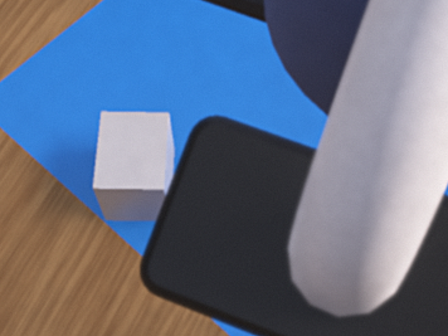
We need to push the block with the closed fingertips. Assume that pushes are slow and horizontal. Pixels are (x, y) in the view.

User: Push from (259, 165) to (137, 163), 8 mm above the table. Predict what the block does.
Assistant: It slides, and turns counterclockwise by about 55° (seen from above).
